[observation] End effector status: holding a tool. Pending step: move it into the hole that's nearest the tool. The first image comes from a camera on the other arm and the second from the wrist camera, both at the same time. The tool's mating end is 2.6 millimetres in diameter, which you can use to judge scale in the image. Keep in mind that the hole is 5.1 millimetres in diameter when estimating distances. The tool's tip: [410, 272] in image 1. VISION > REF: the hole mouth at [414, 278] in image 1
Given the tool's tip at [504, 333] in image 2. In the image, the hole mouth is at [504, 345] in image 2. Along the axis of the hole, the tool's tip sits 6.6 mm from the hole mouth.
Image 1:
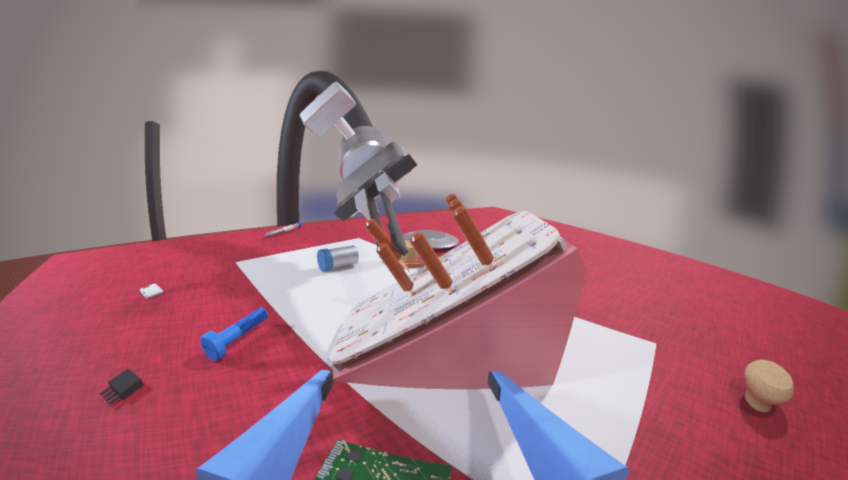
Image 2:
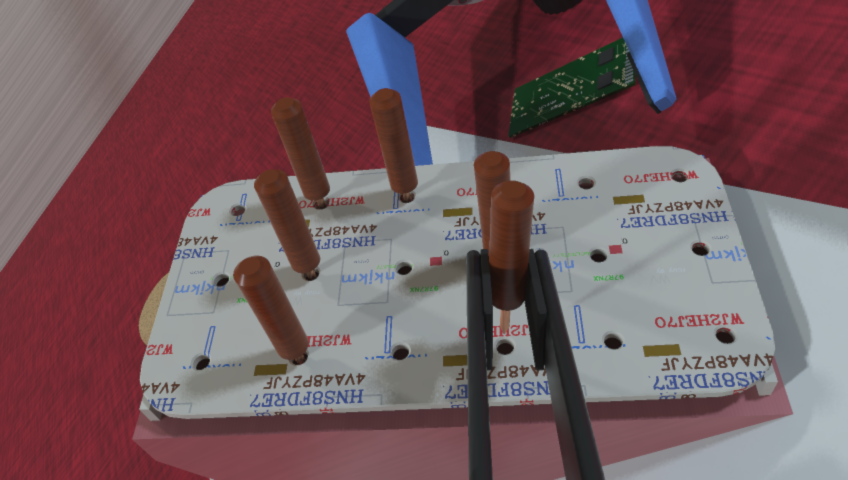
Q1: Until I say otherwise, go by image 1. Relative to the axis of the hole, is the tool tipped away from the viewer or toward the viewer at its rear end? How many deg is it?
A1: toward, 2 degrees
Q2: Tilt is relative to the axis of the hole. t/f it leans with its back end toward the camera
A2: true
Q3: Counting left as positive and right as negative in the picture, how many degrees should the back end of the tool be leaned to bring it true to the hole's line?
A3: -5°
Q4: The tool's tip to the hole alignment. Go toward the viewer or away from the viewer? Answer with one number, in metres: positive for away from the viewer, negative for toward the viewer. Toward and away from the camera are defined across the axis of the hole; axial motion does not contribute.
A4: 0.0000
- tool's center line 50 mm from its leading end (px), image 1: [371, 225]
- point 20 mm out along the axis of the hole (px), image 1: [401, 259]
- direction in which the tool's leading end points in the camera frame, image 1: [0.60, 0.76, 0.24]
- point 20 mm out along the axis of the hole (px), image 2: [501, 306]
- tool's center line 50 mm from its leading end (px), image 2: [512, 204]
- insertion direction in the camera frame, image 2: [0.13, 0.62, 0.77]
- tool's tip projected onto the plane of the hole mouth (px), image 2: [505, 345]
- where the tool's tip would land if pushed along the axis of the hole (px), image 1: [414, 278]
